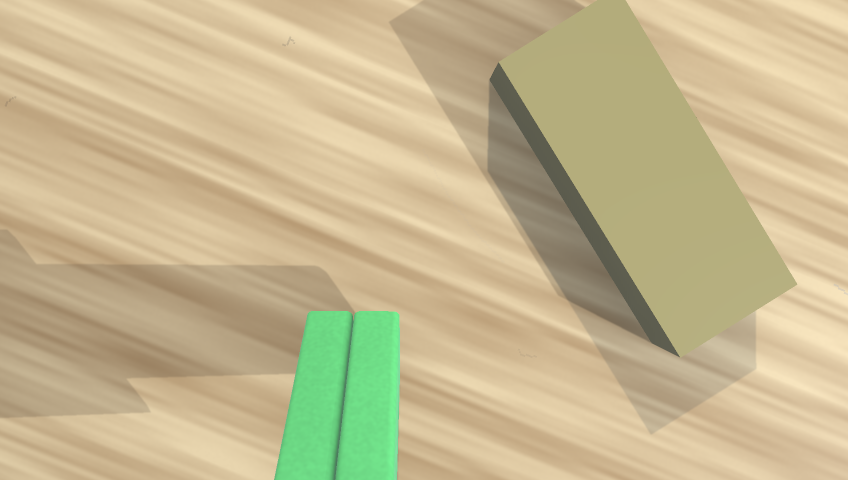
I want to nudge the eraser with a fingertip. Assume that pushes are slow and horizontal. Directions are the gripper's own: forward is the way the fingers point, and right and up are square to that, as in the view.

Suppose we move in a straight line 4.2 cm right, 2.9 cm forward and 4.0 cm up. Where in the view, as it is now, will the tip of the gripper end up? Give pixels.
(598, 58)

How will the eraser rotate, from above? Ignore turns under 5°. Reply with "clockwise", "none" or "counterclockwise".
clockwise

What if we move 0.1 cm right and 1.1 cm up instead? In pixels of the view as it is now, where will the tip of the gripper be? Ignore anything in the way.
(360, 295)

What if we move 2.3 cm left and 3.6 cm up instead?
(178, 158)
